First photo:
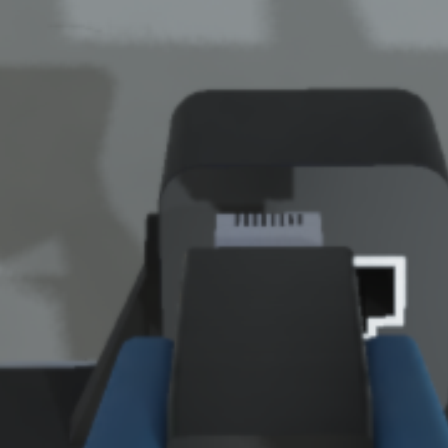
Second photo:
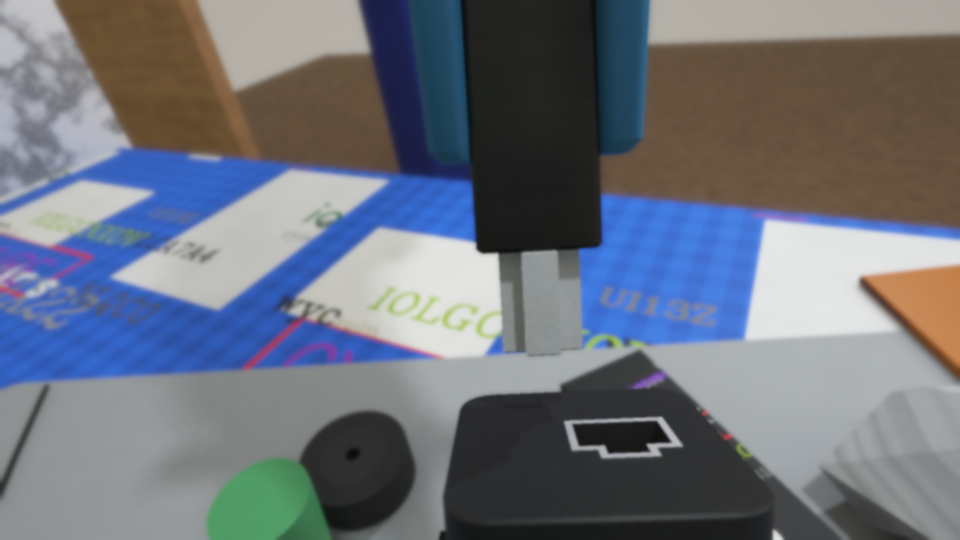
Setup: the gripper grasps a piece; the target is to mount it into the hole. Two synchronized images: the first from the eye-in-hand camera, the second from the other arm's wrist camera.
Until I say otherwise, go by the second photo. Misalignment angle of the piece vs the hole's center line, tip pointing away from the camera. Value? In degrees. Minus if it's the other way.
0.0
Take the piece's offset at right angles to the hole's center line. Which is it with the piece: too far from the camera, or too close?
Too far from the camera, 9.4 mm.
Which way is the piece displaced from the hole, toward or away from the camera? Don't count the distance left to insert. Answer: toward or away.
away
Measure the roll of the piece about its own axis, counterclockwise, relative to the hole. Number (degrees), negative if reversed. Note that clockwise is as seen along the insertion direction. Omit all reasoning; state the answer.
0.0
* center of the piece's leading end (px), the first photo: (268,240)
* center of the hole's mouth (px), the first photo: (346,291)
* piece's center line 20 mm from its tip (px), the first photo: (269,314)
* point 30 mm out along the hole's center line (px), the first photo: (359,409)
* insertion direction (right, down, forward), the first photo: [-0.02, -0.27, 0.96]
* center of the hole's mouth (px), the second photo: (619,433)
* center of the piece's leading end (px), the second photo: (541,345)
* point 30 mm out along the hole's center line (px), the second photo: (613,208)
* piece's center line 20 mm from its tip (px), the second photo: (535,213)
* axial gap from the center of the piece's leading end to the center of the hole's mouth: 9.5 mm
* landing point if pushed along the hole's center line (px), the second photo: (543,404)
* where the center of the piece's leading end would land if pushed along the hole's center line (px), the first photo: (268,209)
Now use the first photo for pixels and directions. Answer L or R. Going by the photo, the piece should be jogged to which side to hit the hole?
R
